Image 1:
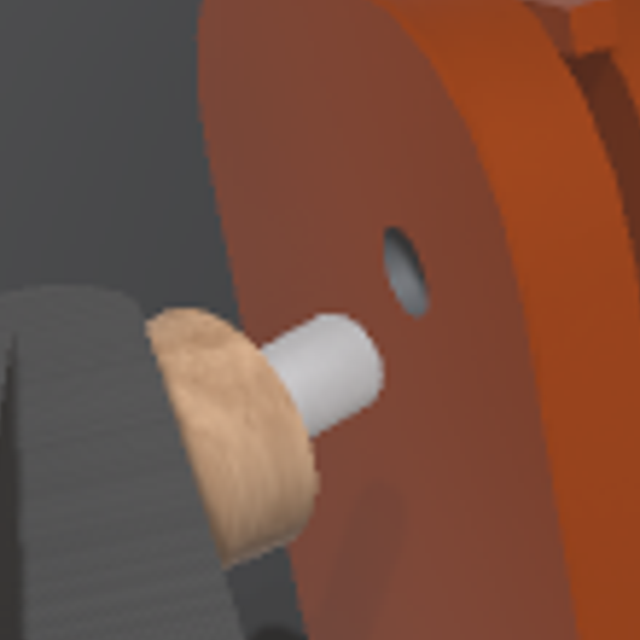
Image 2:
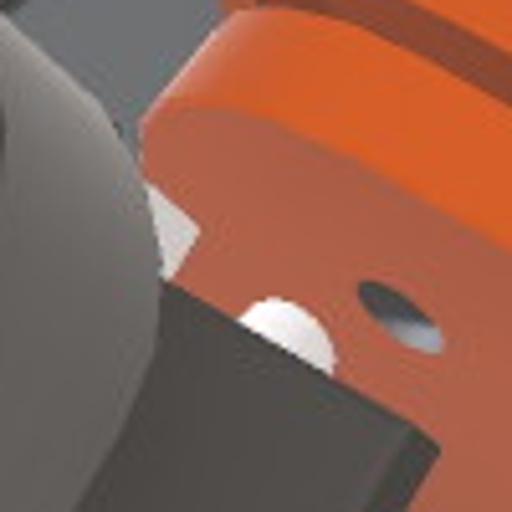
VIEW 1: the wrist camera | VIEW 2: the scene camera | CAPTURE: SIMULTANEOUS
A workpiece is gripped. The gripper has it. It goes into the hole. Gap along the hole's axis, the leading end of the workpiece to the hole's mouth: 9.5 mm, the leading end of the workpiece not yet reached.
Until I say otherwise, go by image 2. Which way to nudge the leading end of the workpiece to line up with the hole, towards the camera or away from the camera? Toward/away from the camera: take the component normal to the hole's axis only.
away

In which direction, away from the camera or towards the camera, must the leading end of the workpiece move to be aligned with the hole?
away

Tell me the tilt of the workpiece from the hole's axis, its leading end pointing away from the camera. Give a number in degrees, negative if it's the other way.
19.6

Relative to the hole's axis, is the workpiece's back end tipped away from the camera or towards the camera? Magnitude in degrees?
19.6° towards

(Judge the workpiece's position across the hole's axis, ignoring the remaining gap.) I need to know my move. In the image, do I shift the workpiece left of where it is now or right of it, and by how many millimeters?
Right of it, 4.0 mm

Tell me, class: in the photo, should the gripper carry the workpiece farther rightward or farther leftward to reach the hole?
It should carry it farther rightward.

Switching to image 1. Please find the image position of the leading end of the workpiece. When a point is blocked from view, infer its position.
[347, 358]

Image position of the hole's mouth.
[405, 271]

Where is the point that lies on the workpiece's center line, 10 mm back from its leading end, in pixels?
[229, 424]

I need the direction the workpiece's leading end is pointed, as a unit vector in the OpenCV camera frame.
[0.76, -0.38, 0.53]

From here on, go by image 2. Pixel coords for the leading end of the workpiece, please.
[291, 342]

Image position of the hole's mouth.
[399, 316]

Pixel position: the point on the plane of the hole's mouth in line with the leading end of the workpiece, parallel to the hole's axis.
[387, 221]

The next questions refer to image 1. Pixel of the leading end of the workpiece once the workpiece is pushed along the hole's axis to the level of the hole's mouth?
[485, 313]

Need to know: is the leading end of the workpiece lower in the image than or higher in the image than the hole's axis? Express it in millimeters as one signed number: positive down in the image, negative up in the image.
4.1

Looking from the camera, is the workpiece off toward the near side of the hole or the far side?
Near side

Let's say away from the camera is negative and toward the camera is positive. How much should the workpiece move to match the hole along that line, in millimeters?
-10.7 mm
